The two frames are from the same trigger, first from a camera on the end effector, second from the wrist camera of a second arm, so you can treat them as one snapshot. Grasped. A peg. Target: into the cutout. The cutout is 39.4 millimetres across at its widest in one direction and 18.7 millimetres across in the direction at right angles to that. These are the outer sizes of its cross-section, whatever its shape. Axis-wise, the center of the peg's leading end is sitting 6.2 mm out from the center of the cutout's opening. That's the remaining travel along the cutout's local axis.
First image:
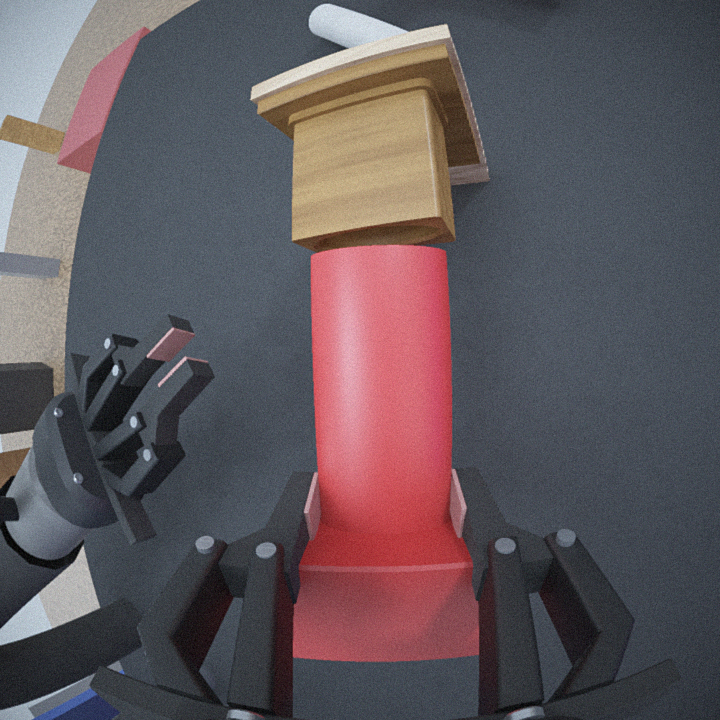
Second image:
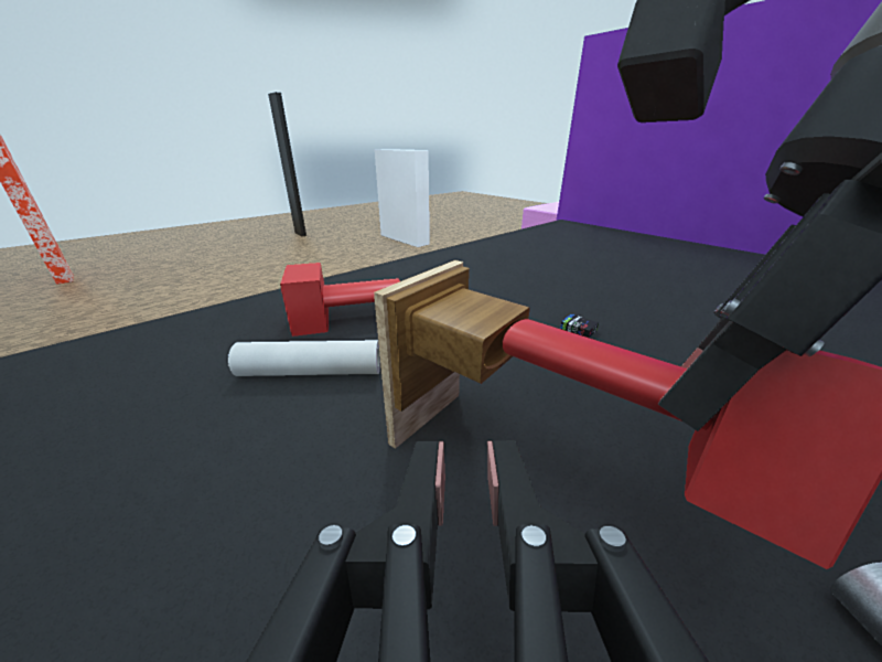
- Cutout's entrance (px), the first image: x=375, y=239
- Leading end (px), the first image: x=378, y=254
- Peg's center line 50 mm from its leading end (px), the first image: x=383, y=429
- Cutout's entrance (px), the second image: x=506, y=343
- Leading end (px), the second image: x=521, y=337
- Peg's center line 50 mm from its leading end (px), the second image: x=630, y=375
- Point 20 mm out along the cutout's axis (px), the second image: x=543, y=357
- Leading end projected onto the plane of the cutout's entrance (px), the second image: x=509, y=333
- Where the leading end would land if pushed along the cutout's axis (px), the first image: x=377, y=233
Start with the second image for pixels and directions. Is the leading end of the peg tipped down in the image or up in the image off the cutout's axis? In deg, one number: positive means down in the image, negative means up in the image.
0
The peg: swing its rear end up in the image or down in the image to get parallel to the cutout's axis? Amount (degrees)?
0°
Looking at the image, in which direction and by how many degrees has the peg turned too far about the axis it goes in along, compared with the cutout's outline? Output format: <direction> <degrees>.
clockwise 20
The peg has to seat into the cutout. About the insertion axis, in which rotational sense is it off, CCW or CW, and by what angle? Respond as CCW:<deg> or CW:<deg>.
CW:20
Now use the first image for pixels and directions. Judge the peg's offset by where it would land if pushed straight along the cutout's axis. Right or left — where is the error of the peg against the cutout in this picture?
Right
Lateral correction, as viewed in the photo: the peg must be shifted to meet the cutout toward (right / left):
Left
